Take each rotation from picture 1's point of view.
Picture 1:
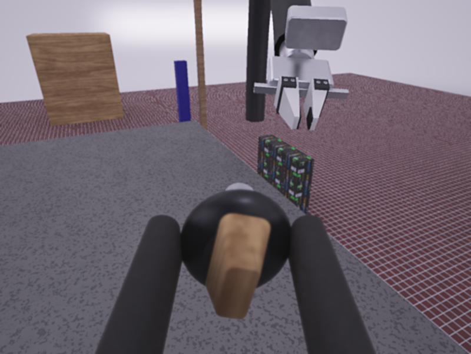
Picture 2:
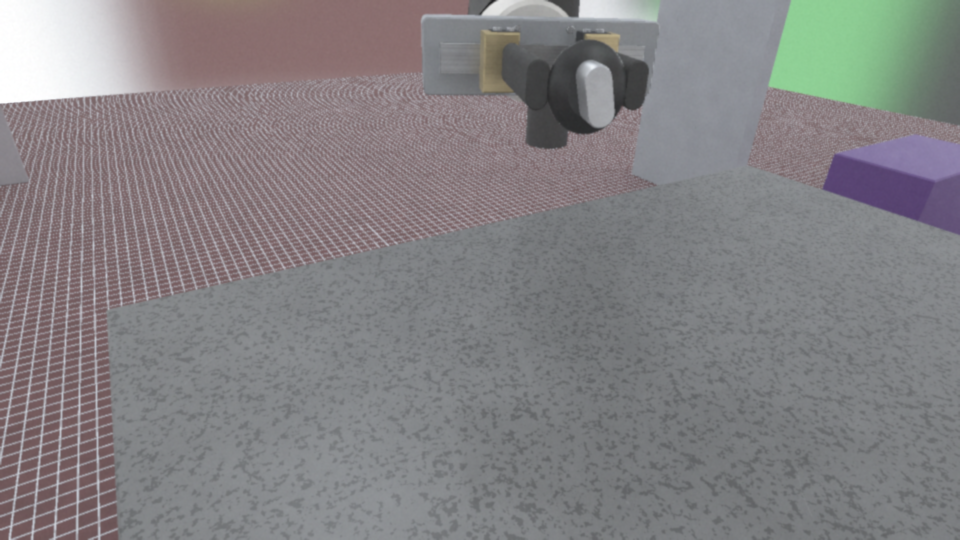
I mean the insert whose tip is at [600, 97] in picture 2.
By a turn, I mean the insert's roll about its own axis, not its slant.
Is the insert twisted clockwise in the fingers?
yes
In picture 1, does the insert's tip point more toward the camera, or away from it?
away
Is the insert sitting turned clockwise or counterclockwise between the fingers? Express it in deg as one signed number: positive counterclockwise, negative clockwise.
-12
